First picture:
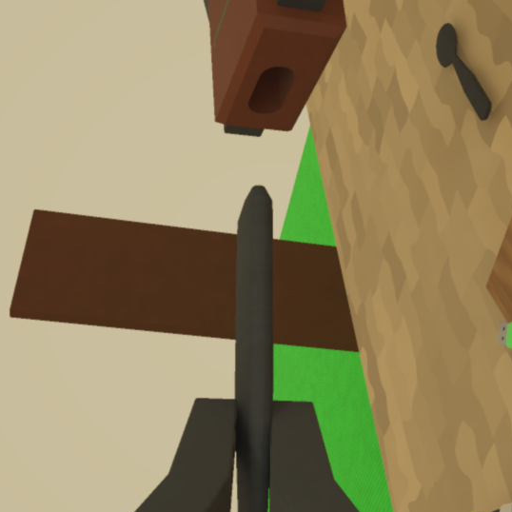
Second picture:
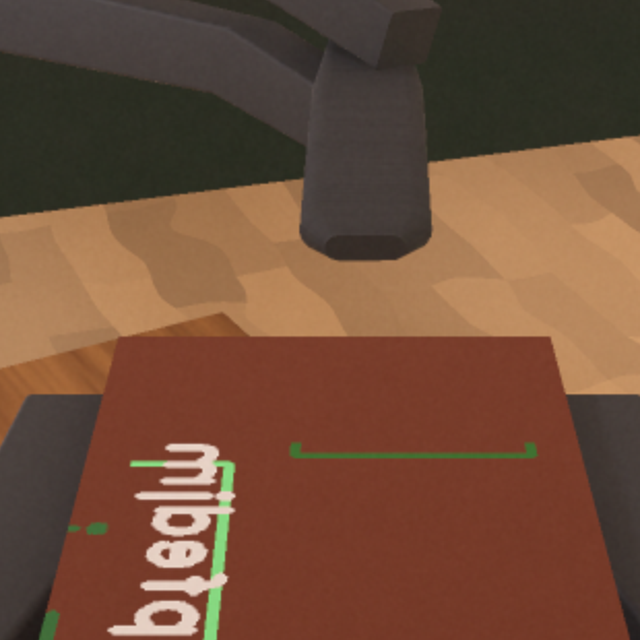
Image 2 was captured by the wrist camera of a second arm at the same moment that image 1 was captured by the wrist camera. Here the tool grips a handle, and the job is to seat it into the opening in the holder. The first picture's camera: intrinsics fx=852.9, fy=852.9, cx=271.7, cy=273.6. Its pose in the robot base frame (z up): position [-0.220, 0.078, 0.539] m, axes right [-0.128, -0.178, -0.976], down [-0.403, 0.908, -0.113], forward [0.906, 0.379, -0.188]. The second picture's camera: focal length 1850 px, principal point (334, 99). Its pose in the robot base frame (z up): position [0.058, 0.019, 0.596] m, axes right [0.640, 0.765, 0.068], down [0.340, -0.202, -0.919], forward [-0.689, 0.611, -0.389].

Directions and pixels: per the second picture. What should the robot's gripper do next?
Tilt the handle's back end 3.8 degrees further from the camera, pivoting on its leading end. Shift the handle 5.2 mm further from the camera. Then push it straight in.

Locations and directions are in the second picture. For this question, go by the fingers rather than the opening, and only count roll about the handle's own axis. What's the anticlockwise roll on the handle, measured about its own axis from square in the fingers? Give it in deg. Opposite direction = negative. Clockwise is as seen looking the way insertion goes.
-15.7
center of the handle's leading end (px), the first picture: (254, 194)
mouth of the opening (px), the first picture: (271, 91)
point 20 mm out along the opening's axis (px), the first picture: (278, 171)
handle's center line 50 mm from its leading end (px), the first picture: (253, 443)
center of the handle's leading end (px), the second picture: (365, 248)
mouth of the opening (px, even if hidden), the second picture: (363, 421)
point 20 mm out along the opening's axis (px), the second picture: (360, 322)
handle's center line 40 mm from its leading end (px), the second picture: (367, 97)
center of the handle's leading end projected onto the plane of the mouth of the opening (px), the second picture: (370, 364)
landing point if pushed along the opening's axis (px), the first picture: (246, 89)

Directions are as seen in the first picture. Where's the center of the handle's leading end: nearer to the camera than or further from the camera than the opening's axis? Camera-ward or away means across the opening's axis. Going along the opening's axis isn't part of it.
nearer

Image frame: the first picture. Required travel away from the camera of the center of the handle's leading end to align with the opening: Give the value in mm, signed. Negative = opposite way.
1.2
